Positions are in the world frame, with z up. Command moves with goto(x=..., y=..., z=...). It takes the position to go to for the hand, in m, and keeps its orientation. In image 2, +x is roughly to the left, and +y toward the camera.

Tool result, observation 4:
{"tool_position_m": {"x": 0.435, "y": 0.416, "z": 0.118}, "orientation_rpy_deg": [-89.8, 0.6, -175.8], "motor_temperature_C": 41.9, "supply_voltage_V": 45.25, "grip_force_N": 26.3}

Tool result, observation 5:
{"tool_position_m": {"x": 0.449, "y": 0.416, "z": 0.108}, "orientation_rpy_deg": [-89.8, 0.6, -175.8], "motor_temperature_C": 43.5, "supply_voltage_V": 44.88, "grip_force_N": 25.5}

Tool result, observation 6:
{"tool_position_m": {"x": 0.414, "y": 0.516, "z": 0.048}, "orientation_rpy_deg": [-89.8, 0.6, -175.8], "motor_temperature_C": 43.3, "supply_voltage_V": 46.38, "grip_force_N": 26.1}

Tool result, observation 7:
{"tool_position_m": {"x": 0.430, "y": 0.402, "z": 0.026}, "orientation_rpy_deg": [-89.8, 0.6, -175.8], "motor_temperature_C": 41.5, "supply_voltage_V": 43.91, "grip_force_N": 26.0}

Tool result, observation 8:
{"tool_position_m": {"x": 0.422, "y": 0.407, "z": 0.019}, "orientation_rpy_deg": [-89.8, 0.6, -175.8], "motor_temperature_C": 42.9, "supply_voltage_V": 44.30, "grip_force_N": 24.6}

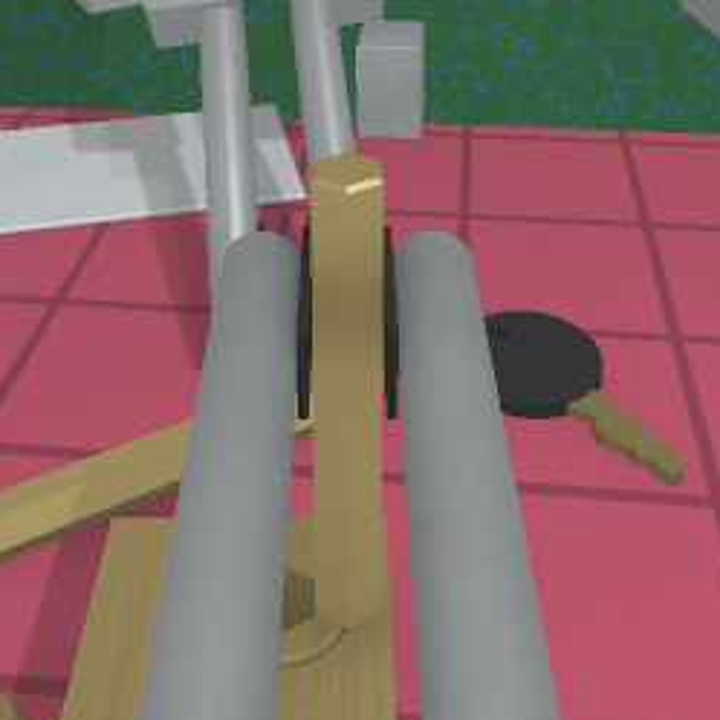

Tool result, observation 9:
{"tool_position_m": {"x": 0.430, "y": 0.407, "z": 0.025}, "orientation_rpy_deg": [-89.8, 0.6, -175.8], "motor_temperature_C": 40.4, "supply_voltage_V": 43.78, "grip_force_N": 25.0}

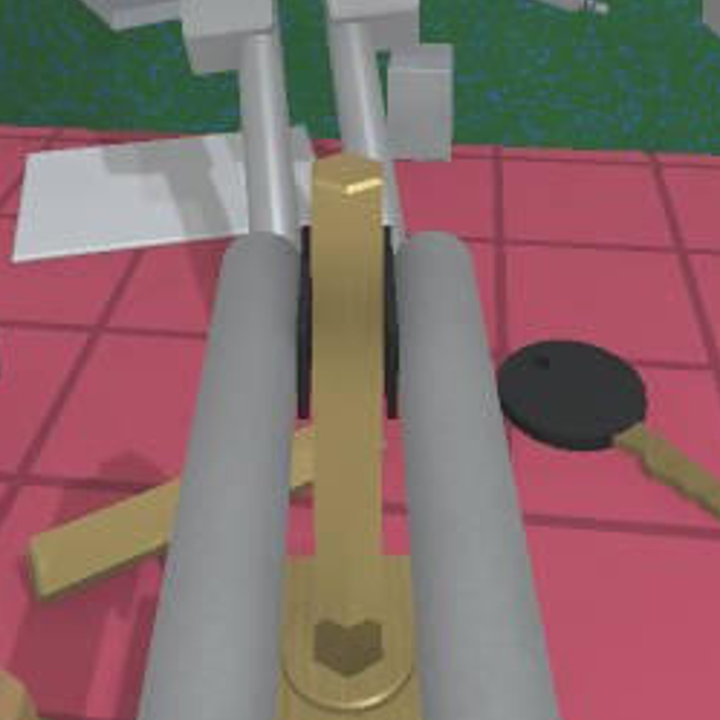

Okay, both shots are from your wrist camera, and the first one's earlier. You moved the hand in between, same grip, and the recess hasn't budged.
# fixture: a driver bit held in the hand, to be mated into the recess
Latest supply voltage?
43.78 V

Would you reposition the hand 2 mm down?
goto(x=0.430, y=0.407, z=0.023)
